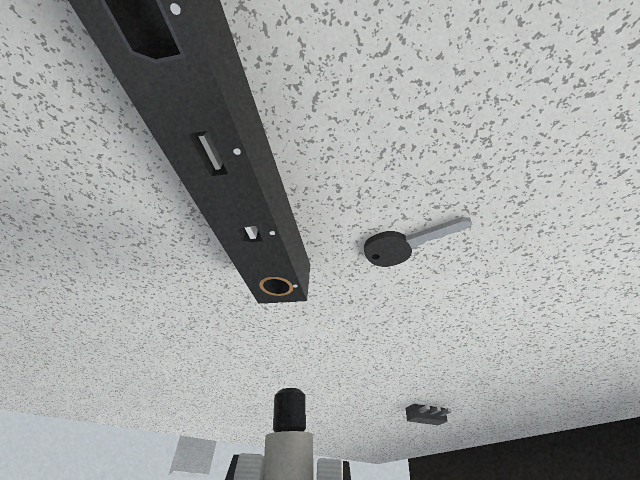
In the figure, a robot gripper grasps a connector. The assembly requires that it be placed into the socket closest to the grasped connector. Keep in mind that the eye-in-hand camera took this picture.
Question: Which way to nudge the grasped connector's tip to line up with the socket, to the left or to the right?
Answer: Left

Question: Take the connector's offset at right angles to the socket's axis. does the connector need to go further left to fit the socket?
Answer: yes

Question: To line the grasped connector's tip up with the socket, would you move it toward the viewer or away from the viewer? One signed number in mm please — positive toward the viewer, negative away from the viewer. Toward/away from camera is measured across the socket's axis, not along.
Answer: 0.5

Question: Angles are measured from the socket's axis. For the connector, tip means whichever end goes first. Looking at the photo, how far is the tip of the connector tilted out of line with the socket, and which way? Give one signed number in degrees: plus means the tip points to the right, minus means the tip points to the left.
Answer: -5°

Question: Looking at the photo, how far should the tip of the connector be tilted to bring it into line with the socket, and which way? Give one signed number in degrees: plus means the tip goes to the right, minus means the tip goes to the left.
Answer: 5°
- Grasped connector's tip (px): (290, 390)
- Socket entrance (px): (276, 286)
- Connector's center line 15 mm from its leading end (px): (289, 438)
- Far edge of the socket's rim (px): (275, 293)
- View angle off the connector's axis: 76°
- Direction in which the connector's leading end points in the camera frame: [-0.04, -0.78, 0.63]

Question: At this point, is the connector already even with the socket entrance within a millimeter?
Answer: No
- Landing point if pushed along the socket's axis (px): (300, 290)
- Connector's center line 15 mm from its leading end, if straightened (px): (285, 438)
